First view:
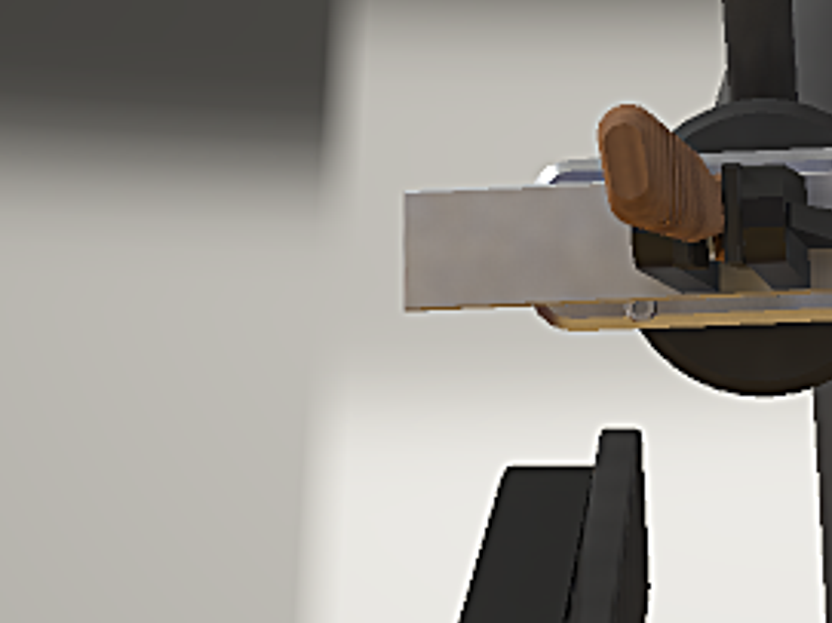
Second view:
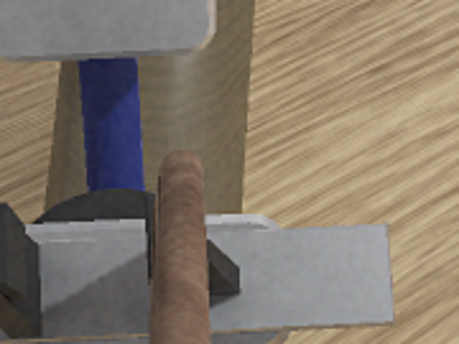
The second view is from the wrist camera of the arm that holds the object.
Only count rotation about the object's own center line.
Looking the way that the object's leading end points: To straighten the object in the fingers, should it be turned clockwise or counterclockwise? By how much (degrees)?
Counterclockwise, 8.6°
